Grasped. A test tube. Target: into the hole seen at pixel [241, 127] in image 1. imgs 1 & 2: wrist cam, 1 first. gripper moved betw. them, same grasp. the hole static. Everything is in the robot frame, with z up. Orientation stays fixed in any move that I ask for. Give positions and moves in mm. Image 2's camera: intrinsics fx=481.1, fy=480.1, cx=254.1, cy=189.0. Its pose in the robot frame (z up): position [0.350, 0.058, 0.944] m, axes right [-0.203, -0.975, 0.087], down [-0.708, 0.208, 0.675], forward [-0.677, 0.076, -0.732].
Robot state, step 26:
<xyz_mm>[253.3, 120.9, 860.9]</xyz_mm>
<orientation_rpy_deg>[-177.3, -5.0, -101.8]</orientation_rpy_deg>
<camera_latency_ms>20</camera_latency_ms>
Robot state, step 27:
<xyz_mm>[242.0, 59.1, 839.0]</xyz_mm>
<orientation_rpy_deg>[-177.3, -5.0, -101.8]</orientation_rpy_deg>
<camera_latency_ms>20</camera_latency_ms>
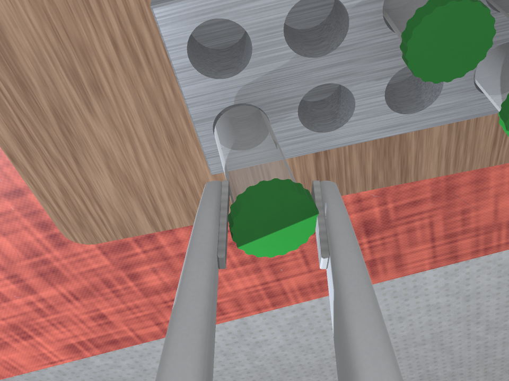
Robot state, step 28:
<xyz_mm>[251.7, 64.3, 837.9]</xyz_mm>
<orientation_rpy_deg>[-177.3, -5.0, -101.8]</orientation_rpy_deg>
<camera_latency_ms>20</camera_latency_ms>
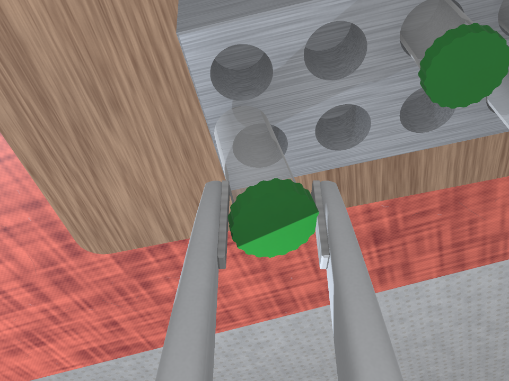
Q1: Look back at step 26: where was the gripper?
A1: [253.3, 120.9, 860.9]
